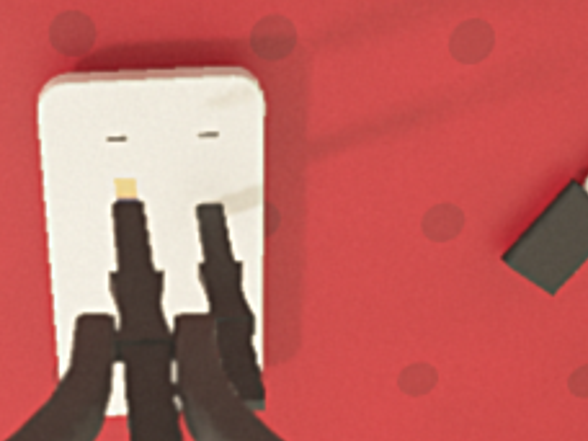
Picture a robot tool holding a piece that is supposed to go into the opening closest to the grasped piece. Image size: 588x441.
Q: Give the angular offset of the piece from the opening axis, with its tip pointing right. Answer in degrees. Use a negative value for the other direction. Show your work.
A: Tip at (124, 180)
50 mm back along its center line: (140, 311)
If it were straight, that would be at (129, 313)
The difference has a component of 11.0 px right
At about 6.8 px/mm, that's 11.0 / 6.8 = 1.6 mm
Its tail end leans asin(1.6 / 50) = 2° that way, so its tip points left
So: -2
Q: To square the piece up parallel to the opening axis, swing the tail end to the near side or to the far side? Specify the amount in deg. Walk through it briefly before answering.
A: Tip at (124, 180)
50 mm back along its center line: (140, 311)
If it were straight, that would be at (129, 313)
The difference has a component of 1.0 px to the near side
At about 5.93 px/mm, that's 1.0 / 5.93 = 0.2 mm
Its tail end leans asin(0.2 / 50) = 0° that way
So: 0 degrees
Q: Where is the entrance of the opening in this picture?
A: (116, 139)
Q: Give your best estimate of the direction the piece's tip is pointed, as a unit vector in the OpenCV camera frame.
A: [-0.06, -0.46, 0.88]
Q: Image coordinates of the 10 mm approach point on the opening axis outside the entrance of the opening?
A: (117, 157)
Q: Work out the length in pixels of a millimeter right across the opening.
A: 5.0
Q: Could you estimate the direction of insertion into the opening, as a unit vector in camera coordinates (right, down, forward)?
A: [-0.03, -0.47, 0.88]
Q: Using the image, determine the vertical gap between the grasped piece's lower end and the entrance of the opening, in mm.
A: 22.1
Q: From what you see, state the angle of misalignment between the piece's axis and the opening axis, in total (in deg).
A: 2
